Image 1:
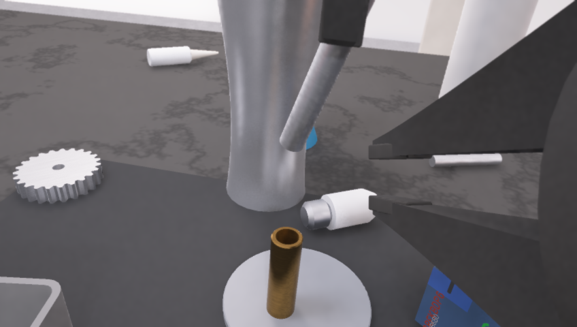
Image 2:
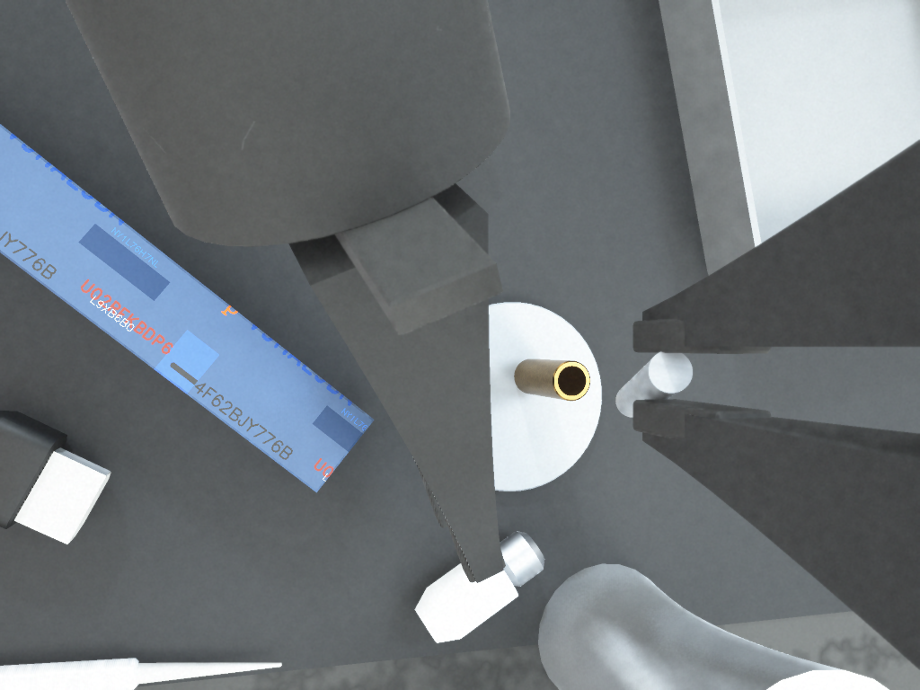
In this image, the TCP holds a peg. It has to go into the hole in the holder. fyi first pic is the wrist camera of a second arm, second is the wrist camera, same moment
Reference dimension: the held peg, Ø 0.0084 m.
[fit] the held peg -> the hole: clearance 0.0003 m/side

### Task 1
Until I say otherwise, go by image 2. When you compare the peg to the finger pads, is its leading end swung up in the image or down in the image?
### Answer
down
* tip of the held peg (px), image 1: (291, 143)
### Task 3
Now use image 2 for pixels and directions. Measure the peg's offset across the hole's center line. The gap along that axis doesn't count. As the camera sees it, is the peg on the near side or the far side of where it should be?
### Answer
the far side
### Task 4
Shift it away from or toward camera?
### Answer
Toward
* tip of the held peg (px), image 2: (632, 400)
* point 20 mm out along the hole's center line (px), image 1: (291, 192)
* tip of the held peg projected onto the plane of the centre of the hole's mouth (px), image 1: (283, 229)
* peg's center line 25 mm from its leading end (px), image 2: (647, 389)
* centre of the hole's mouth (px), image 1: (287, 236)
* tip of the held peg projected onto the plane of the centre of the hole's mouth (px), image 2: (578, 393)
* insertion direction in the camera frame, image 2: [-0.23, 0.00, 0.97]
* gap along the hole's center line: 37 mm
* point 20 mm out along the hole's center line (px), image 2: (598, 383)
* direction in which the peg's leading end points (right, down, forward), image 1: [-0.32, 0.68, 0.66]
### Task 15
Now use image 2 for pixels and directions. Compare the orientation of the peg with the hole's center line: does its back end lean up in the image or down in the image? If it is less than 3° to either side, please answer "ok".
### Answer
up
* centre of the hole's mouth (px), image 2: (572, 380)
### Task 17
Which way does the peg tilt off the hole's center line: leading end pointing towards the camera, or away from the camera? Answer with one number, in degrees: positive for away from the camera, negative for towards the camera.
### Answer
18
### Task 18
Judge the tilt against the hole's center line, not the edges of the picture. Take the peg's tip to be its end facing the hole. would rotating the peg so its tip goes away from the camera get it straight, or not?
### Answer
no
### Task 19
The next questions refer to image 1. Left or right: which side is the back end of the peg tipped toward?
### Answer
Right
